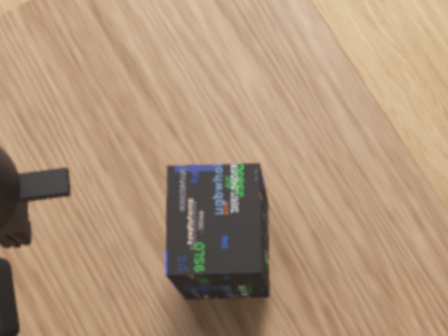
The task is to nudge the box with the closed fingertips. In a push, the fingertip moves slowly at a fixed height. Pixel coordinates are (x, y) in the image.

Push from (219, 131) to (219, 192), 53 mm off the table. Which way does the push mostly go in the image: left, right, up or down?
down

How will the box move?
It slides along with almost no turn.
